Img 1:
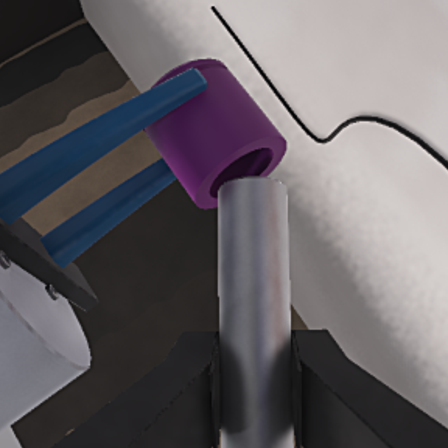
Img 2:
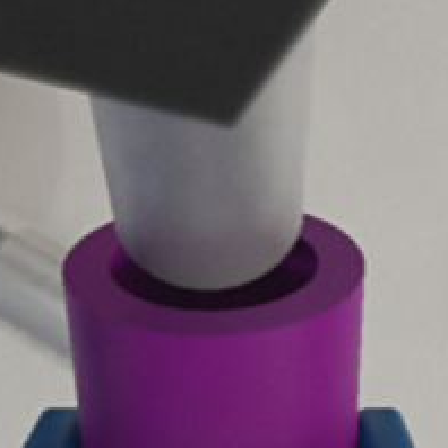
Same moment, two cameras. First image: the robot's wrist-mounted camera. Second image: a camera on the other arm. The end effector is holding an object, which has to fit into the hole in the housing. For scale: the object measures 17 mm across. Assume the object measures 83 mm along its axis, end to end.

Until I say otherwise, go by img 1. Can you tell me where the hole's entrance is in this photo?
(241, 173)
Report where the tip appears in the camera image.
(253, 187)
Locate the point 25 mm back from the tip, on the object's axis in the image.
(254, 284)
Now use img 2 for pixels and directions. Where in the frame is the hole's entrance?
(214, 261)
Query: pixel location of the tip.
(208, 211)
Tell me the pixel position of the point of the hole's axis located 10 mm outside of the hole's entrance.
(210, 157)
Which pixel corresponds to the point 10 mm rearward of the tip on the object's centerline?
(204, 143)
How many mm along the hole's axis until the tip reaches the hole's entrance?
4.9 mm
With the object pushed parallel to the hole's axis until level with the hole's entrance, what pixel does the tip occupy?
(210, 261)
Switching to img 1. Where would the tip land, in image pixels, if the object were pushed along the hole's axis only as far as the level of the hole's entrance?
(242, 172)
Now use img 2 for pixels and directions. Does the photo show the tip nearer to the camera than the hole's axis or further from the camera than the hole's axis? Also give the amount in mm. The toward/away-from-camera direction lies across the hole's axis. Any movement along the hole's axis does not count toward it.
further, 0.1 mm
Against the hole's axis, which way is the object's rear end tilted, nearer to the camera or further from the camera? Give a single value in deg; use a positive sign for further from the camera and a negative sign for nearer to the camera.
-33.4
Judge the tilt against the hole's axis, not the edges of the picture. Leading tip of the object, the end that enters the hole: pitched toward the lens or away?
Away
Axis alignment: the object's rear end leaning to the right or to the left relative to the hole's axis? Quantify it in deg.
left, 0.7°
